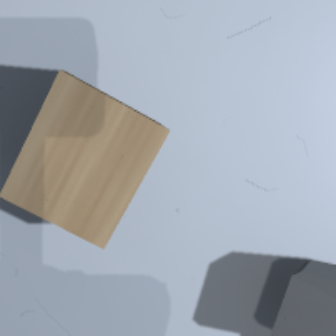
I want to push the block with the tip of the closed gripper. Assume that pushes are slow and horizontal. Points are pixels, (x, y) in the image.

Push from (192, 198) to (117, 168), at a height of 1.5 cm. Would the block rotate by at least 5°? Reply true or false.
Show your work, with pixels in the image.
In the image, it goes mostly left.
The center of mass is at (83, 157).
The push's line passes through the center of mass.
Pushing left, through the center of mass, slides it with almost no turn.
Answer: false
